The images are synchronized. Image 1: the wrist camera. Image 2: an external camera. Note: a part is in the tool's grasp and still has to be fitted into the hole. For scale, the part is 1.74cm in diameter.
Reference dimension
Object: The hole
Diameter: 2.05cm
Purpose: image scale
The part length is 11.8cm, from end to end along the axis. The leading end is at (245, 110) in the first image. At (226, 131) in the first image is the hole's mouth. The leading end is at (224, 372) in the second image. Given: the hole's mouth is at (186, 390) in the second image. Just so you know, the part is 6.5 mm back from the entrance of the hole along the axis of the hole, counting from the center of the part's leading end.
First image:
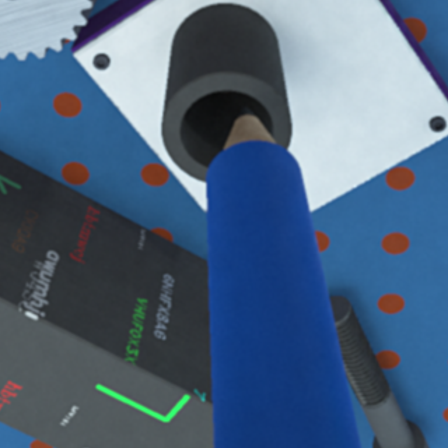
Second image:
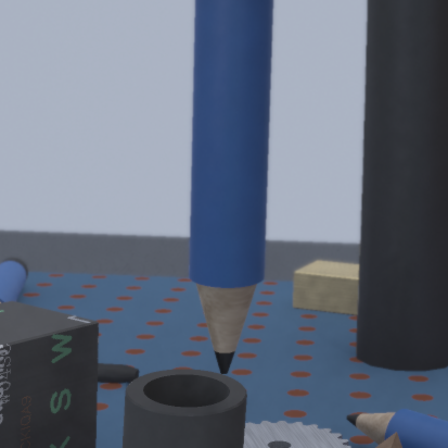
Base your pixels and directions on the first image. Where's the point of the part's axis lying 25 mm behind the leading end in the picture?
(254, 186)
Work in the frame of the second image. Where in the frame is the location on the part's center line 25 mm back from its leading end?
(227, 269)
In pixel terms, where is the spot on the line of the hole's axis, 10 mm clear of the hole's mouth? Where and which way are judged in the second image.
(189, 349)
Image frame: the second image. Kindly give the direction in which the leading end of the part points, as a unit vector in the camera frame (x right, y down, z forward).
[-0.05, 0.99, 0.16]
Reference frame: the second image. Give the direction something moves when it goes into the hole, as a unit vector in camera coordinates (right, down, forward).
[-0.08, 0.99, 0.13]
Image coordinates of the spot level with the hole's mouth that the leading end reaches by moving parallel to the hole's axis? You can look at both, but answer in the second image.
(222, 399)
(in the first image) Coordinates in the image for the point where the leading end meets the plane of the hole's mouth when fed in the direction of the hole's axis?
(244, 94)
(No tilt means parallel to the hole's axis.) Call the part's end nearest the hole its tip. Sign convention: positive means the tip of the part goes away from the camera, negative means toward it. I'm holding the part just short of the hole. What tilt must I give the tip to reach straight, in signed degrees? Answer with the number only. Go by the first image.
2
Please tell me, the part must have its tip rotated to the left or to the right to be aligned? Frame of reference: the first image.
To the right.
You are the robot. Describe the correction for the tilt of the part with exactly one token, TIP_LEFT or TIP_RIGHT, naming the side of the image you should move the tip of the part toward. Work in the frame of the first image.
TIP_RIGHT
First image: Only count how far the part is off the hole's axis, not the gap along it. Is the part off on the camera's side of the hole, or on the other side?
the camera's side
